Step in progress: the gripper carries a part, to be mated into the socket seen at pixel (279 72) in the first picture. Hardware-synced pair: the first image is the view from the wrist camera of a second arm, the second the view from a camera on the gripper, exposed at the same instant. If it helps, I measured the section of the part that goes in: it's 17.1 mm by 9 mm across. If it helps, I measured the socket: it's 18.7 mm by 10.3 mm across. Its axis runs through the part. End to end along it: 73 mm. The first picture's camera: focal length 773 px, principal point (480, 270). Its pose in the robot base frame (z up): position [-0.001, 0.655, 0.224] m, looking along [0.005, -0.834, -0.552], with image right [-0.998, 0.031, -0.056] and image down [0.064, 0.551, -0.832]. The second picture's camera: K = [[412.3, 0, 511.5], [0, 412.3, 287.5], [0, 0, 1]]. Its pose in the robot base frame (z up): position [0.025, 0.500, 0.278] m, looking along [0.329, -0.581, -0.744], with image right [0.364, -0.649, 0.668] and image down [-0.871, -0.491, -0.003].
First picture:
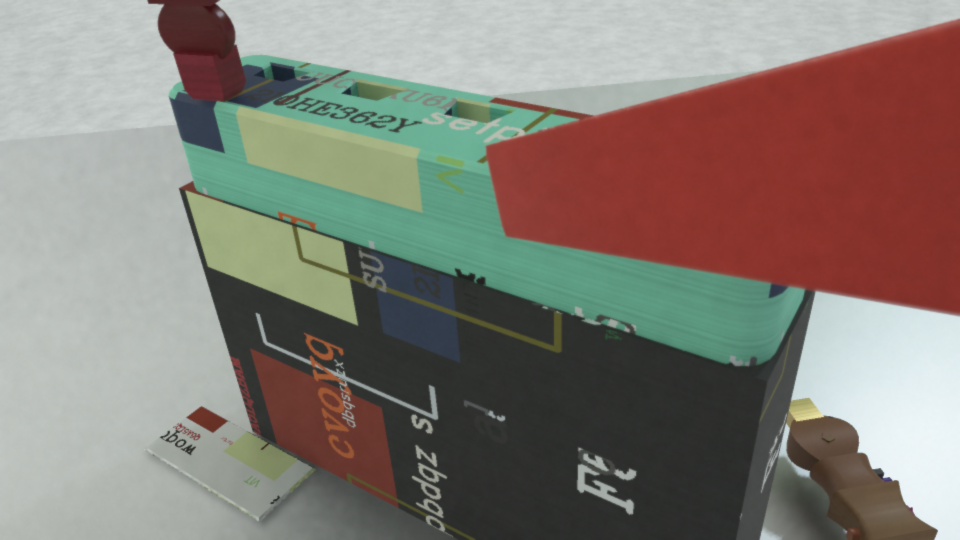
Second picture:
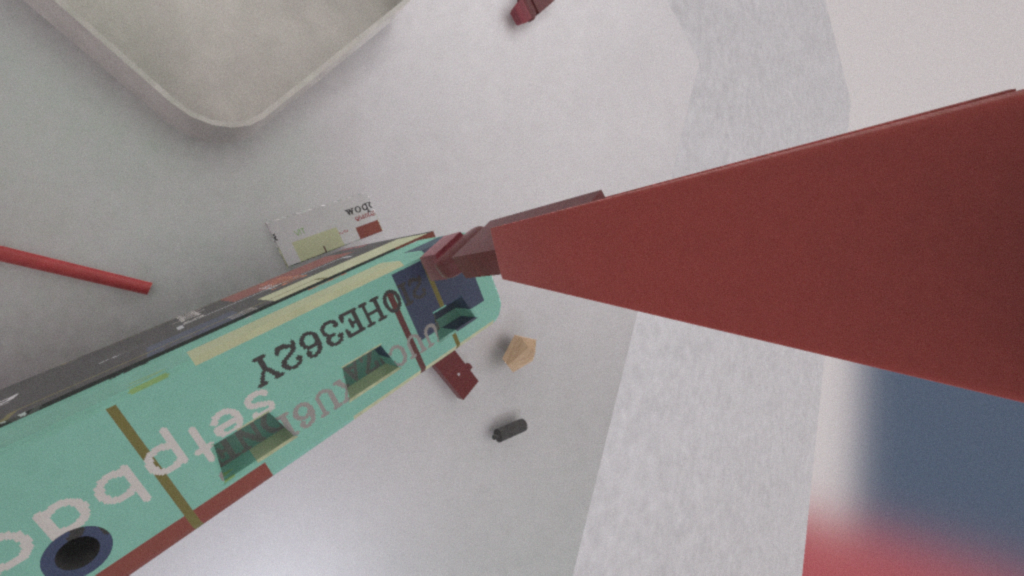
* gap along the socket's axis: 0.4 mm
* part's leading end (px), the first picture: (215, 95)
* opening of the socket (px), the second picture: (453, 316)
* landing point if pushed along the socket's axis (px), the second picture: (434, 257)
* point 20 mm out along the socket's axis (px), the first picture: (266, 7)
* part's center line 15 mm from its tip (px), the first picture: (201, 45)
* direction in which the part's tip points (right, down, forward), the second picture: [-0.64, 0.04, 0.77]
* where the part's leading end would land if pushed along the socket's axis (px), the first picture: (215, 96)
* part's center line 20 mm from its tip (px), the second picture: (465, 251)
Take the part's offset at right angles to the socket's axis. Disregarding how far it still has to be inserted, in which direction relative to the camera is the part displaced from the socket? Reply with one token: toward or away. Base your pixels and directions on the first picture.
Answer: toward
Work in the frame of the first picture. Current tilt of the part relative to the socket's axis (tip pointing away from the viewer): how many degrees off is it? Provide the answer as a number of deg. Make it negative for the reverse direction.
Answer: +3
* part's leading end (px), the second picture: (435, 257)
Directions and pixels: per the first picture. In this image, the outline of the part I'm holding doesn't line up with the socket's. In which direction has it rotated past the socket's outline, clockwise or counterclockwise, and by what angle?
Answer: Counterclockwise, 15°.
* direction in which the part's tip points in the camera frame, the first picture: [0.07, 0.80, 0.59]
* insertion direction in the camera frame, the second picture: [-0.67, 0.00, 0.74]
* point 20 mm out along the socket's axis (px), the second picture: (486, 319)
